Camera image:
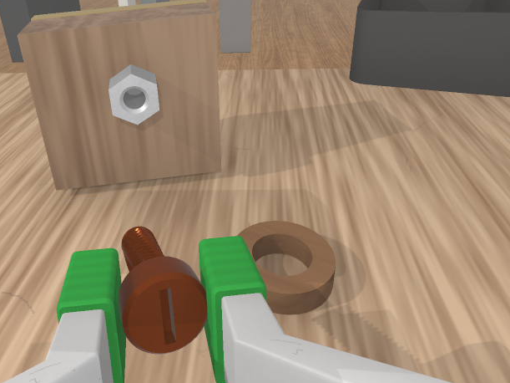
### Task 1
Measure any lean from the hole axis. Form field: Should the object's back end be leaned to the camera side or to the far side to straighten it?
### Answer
The back end should be leaned 15° to the far side.
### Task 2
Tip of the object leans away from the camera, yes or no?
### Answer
Yes
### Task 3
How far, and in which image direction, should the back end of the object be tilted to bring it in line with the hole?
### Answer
9° to the left
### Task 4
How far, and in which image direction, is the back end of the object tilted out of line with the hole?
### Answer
9° to the right
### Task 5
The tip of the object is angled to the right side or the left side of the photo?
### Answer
It is angled to the left side.
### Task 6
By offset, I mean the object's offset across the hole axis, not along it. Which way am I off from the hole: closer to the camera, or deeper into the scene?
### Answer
Deeper into the scene.
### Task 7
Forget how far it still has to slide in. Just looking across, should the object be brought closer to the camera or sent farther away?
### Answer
closer
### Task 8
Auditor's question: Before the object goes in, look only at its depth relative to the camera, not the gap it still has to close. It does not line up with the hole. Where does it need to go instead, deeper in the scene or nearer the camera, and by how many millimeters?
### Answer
Nearer the camera, 7 mm
